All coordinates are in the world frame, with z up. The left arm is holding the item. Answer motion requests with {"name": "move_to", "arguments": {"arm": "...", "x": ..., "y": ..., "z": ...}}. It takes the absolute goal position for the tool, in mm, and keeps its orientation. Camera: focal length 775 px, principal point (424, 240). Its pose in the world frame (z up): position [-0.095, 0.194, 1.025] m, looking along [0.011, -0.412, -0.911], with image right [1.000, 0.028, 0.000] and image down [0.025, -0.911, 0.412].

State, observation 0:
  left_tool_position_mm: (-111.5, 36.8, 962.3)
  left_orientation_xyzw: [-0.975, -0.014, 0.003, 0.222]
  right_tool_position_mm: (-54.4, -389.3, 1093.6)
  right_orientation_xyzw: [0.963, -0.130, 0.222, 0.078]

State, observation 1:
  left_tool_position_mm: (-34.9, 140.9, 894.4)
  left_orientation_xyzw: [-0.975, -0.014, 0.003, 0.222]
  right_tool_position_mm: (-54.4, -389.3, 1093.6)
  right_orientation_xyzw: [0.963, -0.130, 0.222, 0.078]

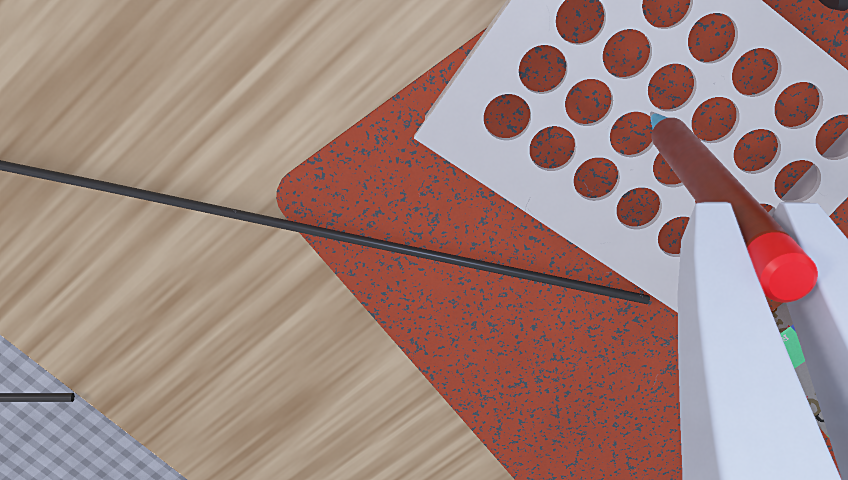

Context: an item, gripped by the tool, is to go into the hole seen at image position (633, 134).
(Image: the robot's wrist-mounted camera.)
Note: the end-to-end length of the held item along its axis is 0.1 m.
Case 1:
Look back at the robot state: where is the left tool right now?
(-34.9, 140.9, 894.4)
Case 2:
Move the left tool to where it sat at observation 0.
{"name": "move_to", "arguments": {"arm": "left", "x": -111.5, "y": 36.8, "z": 962.3}}
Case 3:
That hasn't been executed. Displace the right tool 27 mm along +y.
{"name": "move_to", "arguments": {"arm": "right", "x": -54.4, "y": -362.3, "z": 1093.6}}
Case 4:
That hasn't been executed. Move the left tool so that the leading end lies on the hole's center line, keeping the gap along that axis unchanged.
{"name": "move_to", "arguments": {"arm": "left", "x": -30.9, "y": 126.4, "z": 894.4}}
